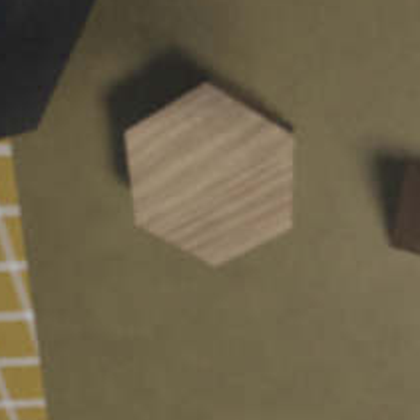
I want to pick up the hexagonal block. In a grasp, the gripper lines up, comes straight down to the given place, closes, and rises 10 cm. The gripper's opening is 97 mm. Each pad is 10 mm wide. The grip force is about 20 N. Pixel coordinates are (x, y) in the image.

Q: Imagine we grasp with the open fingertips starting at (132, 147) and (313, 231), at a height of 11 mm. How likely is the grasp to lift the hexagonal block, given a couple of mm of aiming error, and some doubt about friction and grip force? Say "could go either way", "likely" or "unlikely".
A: could go either way
